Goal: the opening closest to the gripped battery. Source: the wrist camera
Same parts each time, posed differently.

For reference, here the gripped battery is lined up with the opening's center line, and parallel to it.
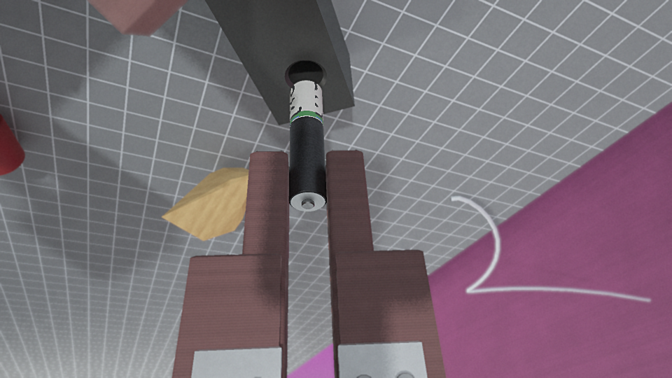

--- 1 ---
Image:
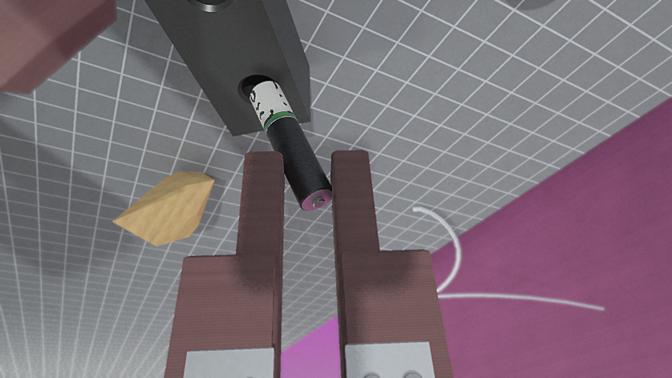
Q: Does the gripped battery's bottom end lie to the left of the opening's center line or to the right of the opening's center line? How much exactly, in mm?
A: 2 mm right
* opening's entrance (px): [259, 91]

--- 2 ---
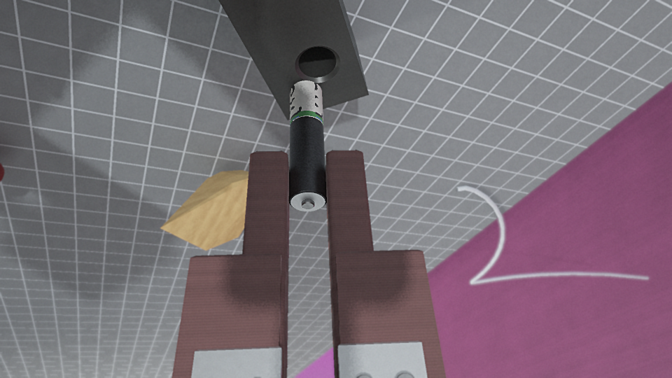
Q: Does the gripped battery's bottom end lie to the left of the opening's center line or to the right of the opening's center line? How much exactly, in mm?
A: 5 mm left
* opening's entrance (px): [317, 65]
